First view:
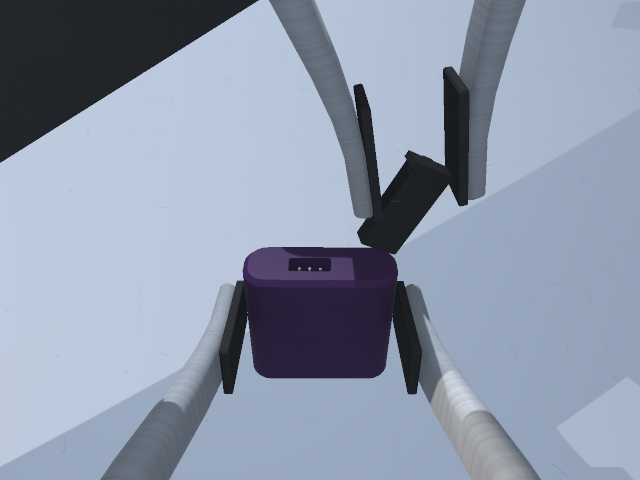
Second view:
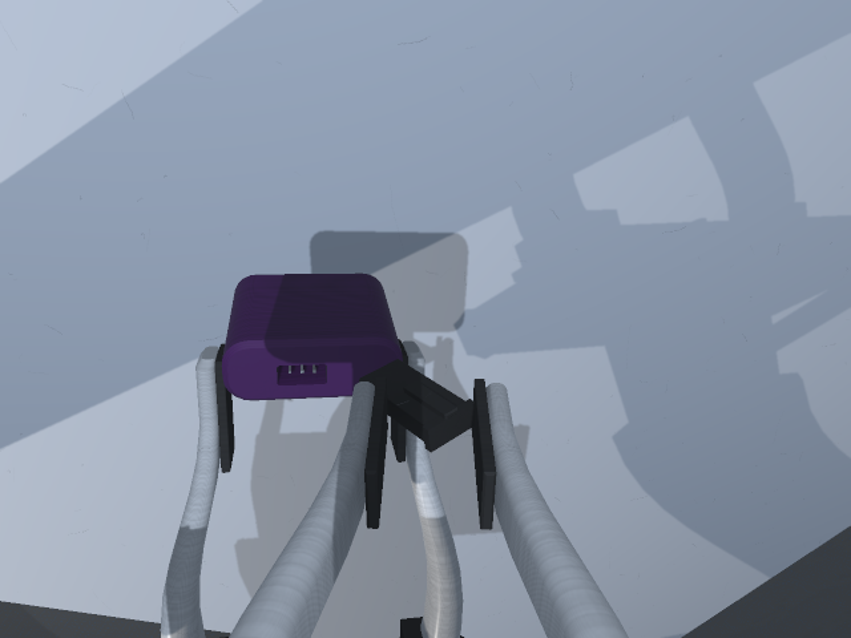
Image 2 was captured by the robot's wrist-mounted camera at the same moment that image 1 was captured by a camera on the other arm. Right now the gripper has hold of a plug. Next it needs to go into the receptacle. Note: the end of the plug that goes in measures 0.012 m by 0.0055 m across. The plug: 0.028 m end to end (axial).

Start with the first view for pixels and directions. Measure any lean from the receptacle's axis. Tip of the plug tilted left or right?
Left
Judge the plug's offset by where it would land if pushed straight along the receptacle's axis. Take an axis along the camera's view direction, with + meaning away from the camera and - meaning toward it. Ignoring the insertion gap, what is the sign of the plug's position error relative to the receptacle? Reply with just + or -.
+
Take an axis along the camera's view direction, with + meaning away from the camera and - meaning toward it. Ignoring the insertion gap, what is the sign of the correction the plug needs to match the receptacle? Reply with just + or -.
-
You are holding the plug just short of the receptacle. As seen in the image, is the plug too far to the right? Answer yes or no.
Yes
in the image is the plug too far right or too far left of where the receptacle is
too far right
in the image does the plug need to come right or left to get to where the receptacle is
left
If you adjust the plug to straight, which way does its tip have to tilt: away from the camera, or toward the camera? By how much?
Away from the camera, 6 degrees
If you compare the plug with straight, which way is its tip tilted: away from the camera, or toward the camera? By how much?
Toward the camera, 6 degrees
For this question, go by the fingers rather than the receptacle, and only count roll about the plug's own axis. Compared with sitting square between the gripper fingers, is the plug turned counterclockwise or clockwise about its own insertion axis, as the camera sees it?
Counterclockwise
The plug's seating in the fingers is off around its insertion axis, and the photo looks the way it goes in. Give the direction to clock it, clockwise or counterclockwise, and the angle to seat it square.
clockwise, 9°
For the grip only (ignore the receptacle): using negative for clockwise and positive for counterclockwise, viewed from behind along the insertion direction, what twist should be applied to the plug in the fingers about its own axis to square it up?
-9°
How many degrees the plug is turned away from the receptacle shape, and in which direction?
11° counterclockwise
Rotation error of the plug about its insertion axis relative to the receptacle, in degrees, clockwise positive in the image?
-11
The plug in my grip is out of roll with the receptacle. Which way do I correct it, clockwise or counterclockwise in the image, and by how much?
Clockwise, by 11°.
